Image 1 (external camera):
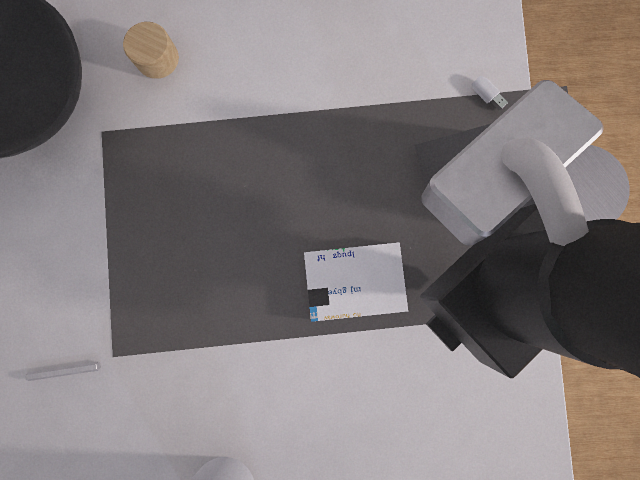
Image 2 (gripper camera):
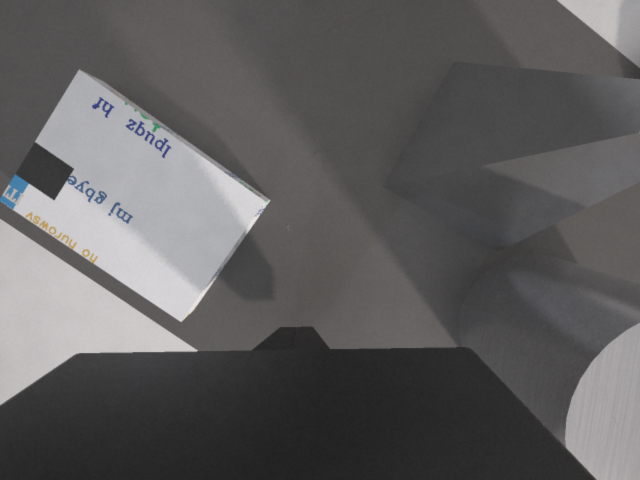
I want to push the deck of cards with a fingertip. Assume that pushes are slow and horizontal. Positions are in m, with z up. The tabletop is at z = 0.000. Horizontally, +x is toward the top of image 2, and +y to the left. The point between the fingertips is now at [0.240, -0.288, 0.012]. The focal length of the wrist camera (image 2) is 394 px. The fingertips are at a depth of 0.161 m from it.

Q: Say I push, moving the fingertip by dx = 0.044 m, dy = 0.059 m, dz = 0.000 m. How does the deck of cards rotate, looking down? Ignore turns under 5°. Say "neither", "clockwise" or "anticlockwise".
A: clockwise
